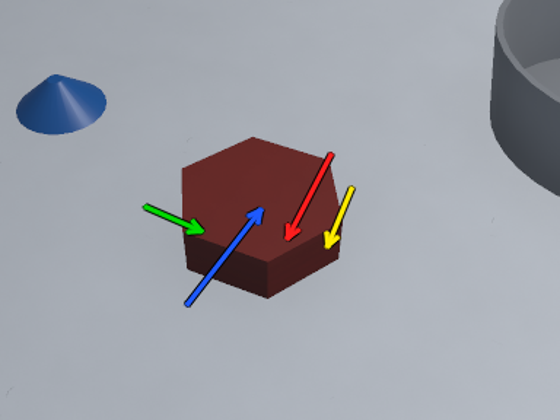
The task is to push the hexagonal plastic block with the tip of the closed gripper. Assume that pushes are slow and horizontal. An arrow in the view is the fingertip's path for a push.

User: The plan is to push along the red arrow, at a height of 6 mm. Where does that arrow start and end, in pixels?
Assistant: From [331, 154] to [287, 237]

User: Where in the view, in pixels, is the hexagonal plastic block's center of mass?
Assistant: [259, 213]

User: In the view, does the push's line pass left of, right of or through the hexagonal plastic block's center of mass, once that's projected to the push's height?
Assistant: Right of it

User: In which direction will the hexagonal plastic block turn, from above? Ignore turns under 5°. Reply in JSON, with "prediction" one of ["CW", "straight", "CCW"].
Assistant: {"prediction": "CW"}
